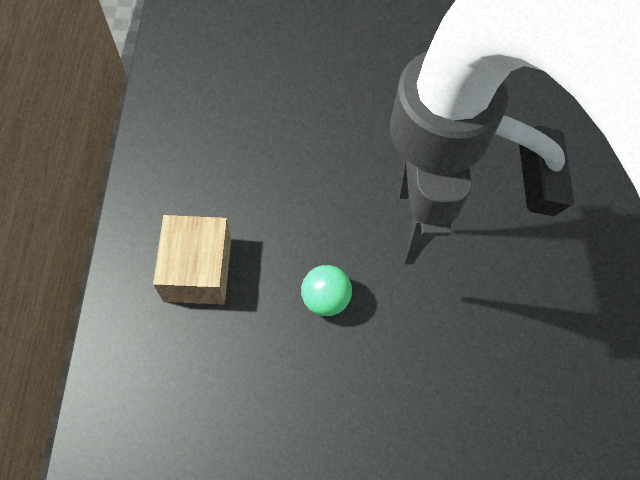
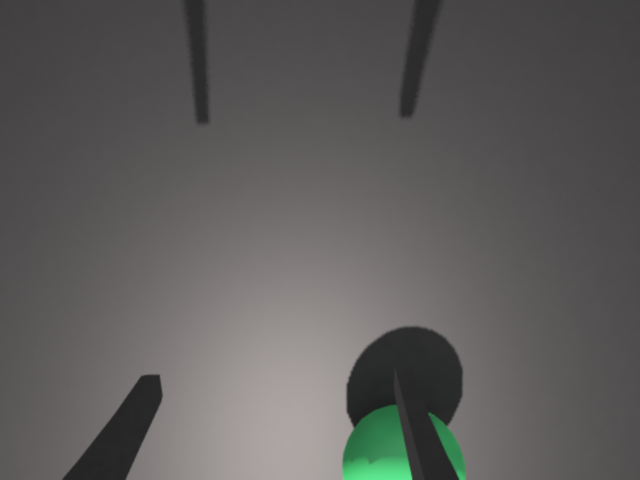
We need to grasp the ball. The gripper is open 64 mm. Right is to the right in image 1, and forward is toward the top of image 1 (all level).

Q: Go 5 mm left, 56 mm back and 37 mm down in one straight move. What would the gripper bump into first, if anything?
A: Nothing
